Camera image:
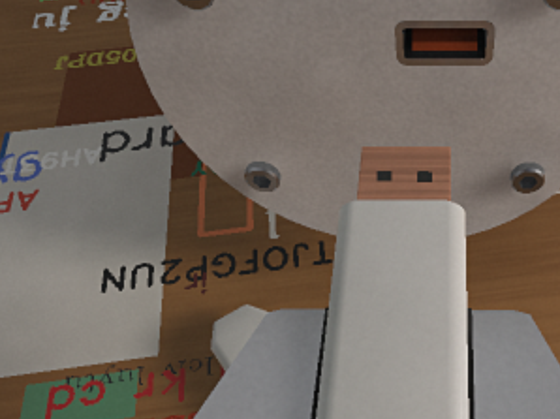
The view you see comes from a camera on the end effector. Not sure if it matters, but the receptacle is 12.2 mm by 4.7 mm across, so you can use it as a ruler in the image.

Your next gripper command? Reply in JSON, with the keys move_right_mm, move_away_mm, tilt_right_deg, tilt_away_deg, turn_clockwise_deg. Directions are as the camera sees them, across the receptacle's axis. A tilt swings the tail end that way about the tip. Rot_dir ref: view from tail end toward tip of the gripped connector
{"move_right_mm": 5.0, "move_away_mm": -4.3, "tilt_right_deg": 0, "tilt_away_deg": 0, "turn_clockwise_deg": 0}
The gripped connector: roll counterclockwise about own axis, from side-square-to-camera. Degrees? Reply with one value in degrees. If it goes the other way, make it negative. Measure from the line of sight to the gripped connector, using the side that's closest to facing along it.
+5
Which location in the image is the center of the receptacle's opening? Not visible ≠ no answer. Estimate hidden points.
[444, 43]
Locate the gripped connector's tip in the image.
[406, 157]
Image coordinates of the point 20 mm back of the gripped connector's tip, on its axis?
[401, 277]
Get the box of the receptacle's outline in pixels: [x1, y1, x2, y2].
[402, 28, 487, 58]
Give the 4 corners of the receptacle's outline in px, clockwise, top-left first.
[402, 28], [487, 28], [485, 58], [404, 58]
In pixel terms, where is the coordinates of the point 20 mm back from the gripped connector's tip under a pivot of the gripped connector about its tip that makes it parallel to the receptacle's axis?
[401, 277]
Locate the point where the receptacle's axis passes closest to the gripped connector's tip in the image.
[444, 134]
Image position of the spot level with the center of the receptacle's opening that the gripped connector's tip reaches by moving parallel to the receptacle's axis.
[410, 68]
